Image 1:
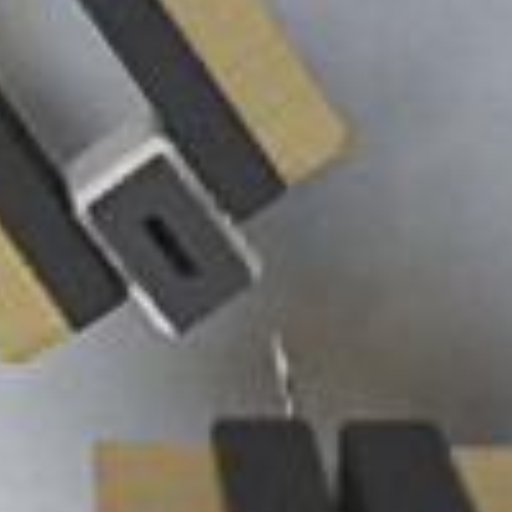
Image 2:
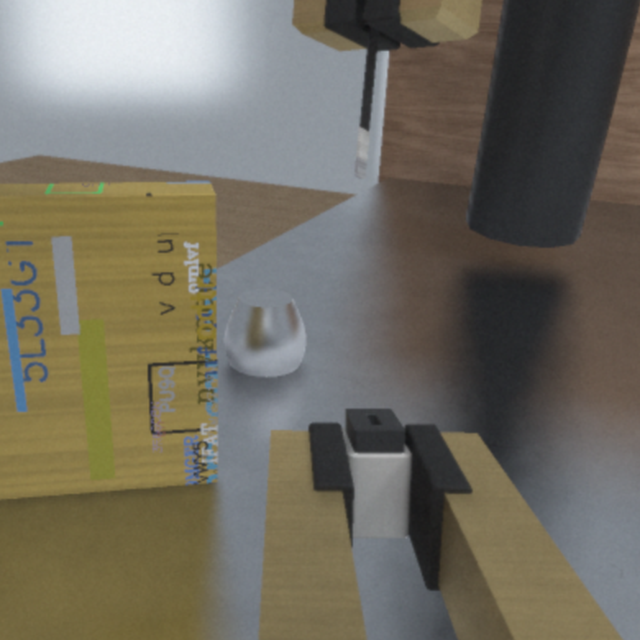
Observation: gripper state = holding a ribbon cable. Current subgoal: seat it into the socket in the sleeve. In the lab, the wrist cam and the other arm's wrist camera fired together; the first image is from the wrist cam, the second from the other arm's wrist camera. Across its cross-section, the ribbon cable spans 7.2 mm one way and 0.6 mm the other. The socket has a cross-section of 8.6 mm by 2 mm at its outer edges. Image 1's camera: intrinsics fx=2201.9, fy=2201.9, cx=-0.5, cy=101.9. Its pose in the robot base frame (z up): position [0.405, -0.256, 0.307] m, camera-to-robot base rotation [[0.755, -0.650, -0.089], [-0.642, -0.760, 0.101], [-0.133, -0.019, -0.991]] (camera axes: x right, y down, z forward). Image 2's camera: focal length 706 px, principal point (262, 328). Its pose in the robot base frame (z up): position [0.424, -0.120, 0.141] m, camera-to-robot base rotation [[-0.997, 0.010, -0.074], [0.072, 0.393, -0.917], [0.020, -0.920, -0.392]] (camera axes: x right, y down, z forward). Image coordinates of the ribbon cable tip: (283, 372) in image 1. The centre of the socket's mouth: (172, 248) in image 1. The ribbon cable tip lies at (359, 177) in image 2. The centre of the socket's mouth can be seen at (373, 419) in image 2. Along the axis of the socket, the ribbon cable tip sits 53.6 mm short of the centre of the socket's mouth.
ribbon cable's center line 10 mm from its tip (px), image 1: (294, 413)
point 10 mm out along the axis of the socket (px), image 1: (181, 269)
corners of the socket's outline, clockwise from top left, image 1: (142, 224), (156, 213), (201, 273), (187, 283)
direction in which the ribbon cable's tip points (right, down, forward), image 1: [0.03, -0.22, 0.98]
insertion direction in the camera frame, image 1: [-0.02, -0.16, 0.99]
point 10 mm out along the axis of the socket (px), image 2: (375, 376)
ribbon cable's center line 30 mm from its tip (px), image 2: (373, 32)
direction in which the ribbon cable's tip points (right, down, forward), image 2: [-0.08, 0.99, 0.15]
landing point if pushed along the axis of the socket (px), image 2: (354, 417)
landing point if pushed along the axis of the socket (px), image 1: (211, 236)

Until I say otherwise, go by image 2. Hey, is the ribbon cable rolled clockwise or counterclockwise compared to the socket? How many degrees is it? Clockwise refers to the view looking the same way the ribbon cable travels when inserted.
clockwise, 22 deg

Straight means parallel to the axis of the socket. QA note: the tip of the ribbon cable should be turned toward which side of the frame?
Right

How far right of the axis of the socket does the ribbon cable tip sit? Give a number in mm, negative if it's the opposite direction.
-4.5

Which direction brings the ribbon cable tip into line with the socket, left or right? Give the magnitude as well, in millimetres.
right, 4.5 mm

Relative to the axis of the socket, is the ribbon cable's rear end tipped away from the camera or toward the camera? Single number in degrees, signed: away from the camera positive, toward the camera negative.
2

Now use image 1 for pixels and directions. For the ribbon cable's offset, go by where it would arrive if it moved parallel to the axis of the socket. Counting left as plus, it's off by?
-4.3 mm
